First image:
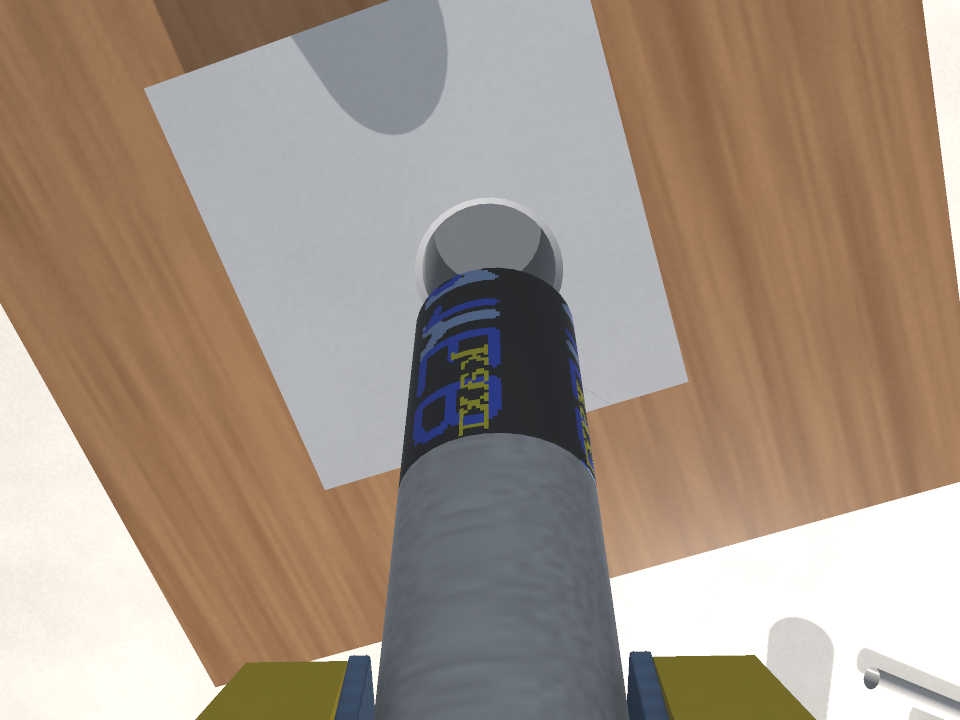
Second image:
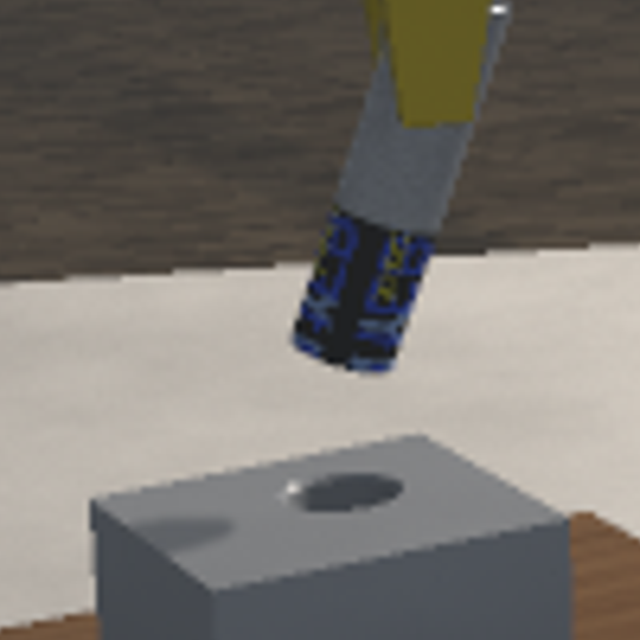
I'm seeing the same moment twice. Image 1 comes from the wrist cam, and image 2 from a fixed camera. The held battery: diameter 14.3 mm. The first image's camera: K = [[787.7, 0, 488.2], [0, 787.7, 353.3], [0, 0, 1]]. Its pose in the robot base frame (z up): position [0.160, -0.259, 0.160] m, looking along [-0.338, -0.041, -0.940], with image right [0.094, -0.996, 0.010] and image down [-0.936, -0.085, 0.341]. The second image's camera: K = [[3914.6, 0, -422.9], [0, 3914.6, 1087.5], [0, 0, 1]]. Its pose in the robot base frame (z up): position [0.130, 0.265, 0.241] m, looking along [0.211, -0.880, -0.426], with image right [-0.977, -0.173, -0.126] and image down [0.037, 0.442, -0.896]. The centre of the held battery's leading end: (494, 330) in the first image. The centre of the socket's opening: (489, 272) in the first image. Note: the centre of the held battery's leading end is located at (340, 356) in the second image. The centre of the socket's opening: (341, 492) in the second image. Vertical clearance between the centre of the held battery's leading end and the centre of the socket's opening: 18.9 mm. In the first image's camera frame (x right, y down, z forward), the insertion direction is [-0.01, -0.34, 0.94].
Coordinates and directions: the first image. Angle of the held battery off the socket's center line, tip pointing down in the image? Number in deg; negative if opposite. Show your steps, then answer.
Tip at (494, 330)
30 mm back along its center line: (499, 633)
If it were straight, that would be at (504, 501)
The difference has a component of 149.8 px down in the image
At about 14.5 px/mm, that's 149.8 / 14.5 = 10.3 mm
Its back end leans asin(10.3 / 30) = 20° that way, so its tip points up in the image
Final answer: -20
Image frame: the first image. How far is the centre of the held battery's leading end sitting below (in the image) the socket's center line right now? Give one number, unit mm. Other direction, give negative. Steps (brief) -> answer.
Tip at (494, 330), socket at (489, 272)
Gap along the axis ≈ 18.9 mm
Pushed straight in, it lands at (491, 278)
Its miss has a component of 6.4 px down in the image
Scale that way ≈ 8.6 px/mm
Offset = 6.4 / 8.6 = 0.7 mm
Final answer: 0.7
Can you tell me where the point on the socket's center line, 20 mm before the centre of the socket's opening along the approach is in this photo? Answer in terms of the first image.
(491, 326)
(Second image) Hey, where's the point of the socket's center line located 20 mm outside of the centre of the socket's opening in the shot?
(334, 349)
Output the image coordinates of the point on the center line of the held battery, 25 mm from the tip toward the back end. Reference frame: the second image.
(399, 177)
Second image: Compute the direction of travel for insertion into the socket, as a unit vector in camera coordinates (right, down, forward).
[0.13, 0.90, 0.43]
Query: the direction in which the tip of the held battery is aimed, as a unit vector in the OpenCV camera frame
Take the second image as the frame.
[-0.22, 0.87, 0.45]
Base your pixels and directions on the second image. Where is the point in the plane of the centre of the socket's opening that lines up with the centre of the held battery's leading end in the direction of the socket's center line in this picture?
(346, 491)
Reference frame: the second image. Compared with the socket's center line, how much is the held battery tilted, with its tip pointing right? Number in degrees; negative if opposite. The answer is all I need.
-20
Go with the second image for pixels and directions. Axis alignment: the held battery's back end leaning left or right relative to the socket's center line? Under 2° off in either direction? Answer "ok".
right
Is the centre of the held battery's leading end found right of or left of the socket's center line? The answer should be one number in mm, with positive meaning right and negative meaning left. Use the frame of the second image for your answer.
0.7
